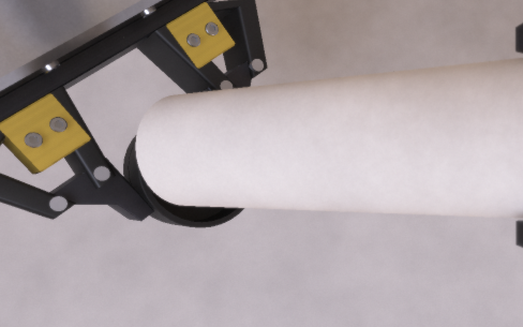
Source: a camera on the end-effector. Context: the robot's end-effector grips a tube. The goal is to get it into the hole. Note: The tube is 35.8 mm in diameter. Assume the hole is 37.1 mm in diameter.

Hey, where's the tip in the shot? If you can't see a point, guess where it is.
x=186, y=150
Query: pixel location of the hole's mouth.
x=202, y=168
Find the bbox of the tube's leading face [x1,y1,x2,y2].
[135, 95, 228, 205]
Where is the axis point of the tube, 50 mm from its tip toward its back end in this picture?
x=306, y=146
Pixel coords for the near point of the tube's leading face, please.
x=136, y=159
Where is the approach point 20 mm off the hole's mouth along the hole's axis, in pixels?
x=222, y=166
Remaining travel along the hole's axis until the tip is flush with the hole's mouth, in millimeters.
9 mm
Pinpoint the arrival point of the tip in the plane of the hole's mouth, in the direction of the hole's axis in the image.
x=177, y=152
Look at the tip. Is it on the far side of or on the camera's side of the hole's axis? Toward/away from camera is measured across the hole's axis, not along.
Camera's side
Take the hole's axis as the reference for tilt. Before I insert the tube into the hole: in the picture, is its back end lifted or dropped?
Dropped
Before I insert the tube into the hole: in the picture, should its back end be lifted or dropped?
Lifted
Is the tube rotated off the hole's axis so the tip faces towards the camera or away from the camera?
Towards
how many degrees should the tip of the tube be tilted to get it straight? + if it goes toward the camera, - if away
-22°
